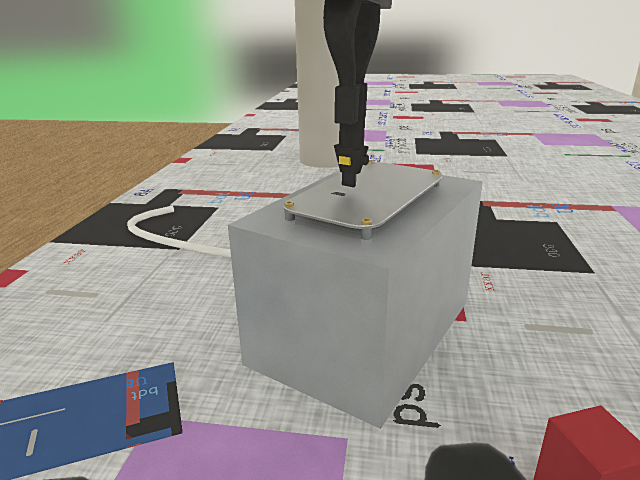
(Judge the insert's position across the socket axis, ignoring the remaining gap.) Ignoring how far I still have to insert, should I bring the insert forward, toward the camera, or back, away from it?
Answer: I should bring it forward.

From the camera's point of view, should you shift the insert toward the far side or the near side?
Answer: The near side

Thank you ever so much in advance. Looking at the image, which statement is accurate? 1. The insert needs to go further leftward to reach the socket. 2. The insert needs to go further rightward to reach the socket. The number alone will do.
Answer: 1

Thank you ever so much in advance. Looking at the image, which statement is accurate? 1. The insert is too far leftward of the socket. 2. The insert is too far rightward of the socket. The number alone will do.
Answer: 2

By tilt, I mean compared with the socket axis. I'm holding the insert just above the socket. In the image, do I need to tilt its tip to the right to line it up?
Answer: Yes

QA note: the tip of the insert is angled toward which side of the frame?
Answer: Left
